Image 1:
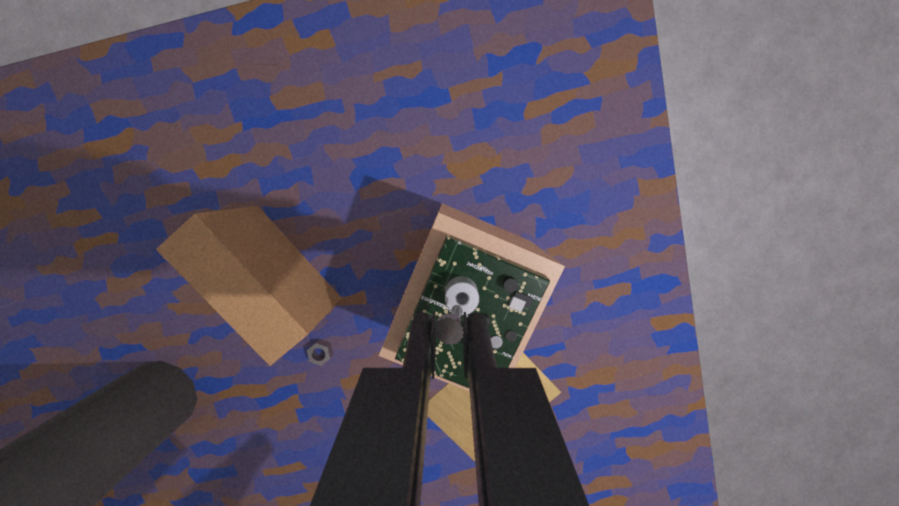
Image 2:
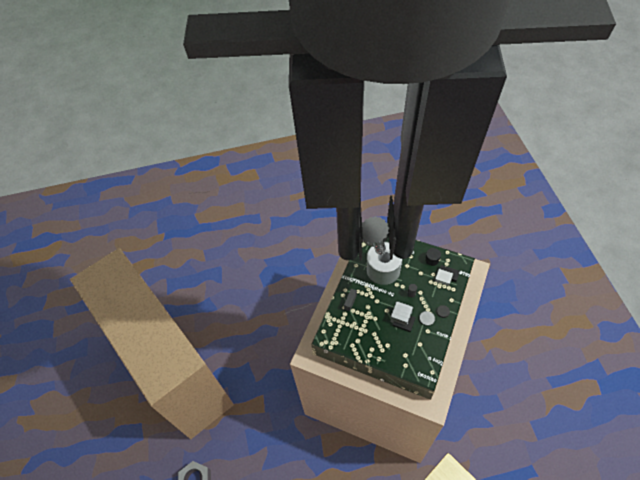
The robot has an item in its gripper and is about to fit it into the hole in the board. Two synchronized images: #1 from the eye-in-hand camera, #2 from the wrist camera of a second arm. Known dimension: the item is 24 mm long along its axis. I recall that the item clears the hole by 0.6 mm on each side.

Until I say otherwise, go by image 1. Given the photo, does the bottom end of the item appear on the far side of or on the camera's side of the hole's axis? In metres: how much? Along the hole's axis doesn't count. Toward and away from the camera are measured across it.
Far side, 0.002 m
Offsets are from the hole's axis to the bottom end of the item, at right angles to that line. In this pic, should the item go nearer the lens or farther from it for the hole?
Nearer
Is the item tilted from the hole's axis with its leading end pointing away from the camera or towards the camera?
Towards
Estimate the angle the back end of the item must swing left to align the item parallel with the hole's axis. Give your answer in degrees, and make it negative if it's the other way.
-12
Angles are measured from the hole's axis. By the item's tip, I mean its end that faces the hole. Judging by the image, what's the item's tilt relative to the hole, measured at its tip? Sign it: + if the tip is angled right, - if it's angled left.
12°
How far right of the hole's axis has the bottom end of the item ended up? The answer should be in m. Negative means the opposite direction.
-0.003
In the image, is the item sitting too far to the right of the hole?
No
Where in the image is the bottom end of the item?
[457, 309]
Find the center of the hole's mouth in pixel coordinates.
[462, 299]
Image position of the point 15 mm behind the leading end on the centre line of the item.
[452, 322]
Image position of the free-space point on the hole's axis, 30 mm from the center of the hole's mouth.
[464, 317]
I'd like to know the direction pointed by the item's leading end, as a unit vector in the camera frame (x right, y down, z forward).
[0.19, -0.29, 0.94]
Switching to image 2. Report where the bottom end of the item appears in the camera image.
[380, 249]
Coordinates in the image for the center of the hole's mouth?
[384, 256]
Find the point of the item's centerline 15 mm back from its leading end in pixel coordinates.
[376, 237]
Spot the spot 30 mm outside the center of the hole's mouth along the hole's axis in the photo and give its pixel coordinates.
[387, 224]
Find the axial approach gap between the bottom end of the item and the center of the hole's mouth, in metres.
0.011 m
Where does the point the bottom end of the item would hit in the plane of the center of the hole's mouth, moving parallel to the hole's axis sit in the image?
[379, 260]
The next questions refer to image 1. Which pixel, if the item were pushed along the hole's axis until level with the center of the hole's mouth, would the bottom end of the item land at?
[457, 303]
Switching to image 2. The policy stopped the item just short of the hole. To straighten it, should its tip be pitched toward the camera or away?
Its tip should be pitched toward the camera.
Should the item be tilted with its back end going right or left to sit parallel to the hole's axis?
Right
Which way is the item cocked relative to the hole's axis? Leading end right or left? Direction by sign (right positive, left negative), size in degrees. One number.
+10
